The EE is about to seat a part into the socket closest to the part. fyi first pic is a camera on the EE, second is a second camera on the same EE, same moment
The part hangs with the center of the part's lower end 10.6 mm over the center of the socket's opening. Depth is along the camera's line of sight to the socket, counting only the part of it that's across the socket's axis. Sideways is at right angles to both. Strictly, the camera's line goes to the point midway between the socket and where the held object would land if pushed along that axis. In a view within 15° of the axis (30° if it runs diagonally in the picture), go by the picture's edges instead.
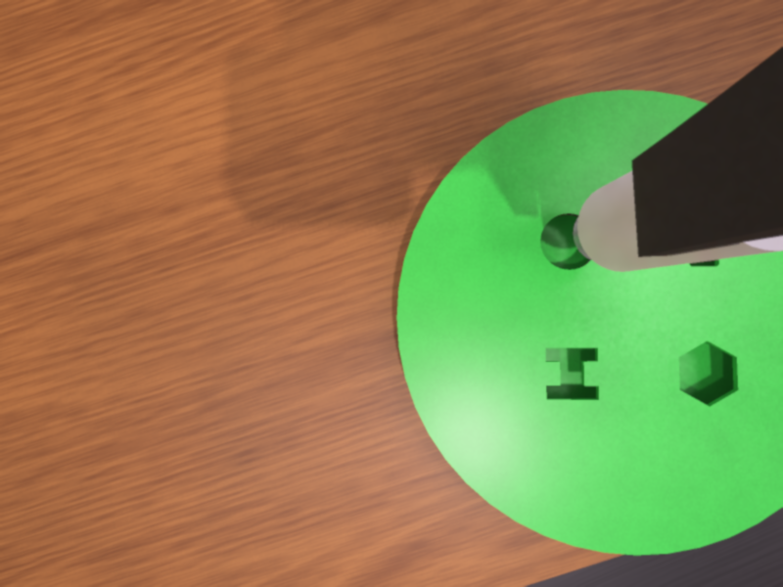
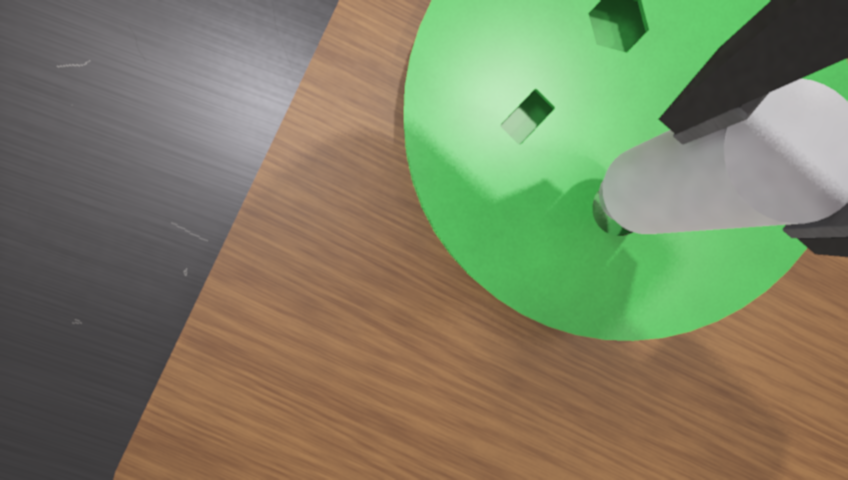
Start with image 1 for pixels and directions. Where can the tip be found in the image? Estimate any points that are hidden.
(599, 234)
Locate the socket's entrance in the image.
(569, 241)
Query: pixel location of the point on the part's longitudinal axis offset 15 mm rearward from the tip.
(629, 224)
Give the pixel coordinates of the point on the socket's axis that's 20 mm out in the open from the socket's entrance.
(596, 228)
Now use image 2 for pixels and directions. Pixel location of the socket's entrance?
(619, 208)
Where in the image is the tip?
(625, 195)
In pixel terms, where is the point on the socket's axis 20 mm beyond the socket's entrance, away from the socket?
(656, 205)
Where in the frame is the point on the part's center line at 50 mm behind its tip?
(763, 159)
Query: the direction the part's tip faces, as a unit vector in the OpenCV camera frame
[-0.02, 0.02, 1.00]
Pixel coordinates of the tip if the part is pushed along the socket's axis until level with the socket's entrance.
(608, 197)
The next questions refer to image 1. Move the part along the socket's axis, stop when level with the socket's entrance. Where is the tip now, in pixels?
(585, 240)
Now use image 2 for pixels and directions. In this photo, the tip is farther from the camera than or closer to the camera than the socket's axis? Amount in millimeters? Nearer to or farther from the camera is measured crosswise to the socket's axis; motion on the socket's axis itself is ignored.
closer, 3.1 mm
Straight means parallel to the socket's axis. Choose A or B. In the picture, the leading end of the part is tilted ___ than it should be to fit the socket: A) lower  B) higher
A
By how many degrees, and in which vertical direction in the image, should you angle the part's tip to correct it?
4° up
